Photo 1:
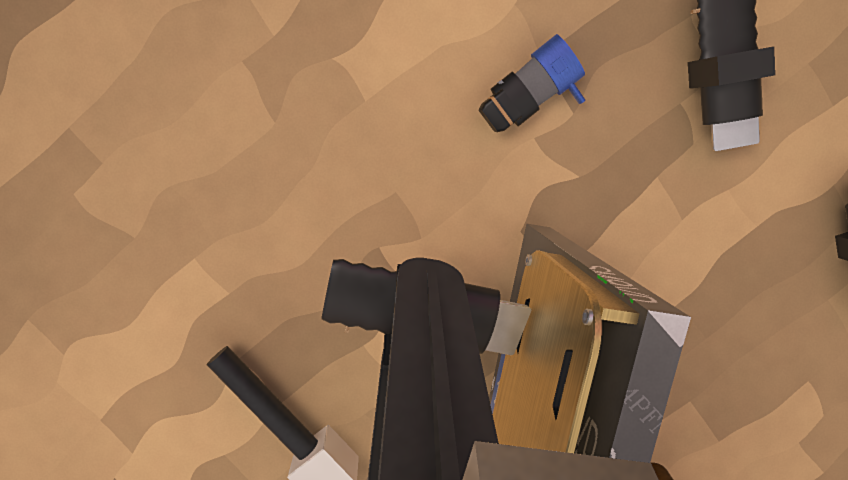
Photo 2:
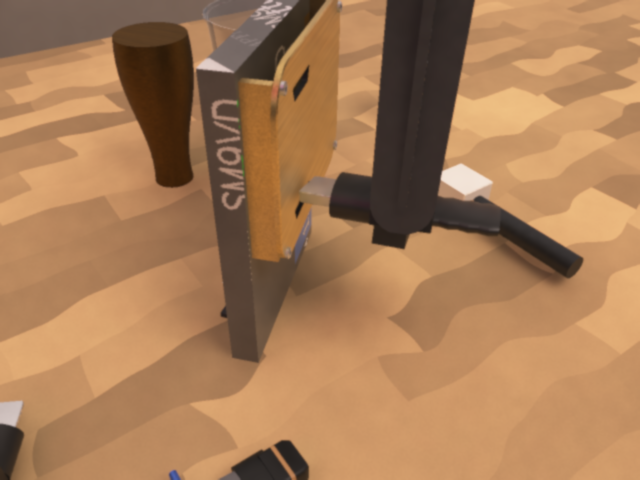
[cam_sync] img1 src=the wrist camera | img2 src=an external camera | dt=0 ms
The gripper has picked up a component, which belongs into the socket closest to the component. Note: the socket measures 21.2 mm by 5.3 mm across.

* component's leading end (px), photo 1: (521, 328)
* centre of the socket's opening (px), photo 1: (522, 324)
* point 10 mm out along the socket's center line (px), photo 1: (495, 320)
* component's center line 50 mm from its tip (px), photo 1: (380, 300)
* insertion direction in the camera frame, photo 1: [0.98, 0.16, 0.10]
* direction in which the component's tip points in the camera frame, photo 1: [0.97, 0.21, 0.11]
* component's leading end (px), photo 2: (306, 189)
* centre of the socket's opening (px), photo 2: (302, 200)
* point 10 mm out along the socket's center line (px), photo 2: (328, 204)
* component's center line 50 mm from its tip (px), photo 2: (444, 212)
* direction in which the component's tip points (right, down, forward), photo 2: [-0.96, -0.18, 0.22]
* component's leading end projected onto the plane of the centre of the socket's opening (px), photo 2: (302, 188)
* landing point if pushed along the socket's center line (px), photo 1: (526, 329)
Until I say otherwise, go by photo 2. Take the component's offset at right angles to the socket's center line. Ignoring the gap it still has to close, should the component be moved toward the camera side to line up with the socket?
No
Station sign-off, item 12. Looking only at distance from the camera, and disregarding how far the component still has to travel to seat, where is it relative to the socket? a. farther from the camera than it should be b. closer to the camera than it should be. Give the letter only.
b
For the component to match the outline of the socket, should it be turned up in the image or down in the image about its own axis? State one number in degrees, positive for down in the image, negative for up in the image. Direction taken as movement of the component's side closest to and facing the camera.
16
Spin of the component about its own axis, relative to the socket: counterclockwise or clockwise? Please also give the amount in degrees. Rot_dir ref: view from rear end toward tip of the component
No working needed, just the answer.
clockwise, 16 degrees
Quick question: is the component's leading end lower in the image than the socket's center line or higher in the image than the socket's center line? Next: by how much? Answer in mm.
higher, 4.4 mm
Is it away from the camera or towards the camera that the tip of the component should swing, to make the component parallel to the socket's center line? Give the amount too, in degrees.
towards, 3 degrees
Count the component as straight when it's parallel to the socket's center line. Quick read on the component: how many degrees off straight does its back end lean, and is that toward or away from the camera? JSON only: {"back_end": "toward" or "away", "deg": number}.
{"back_end": "toward", "deg": 3}
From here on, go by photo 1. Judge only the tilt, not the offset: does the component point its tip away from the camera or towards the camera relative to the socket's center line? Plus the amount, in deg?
away, 1 degree
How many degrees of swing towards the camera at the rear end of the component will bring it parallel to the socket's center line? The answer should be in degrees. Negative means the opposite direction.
-1
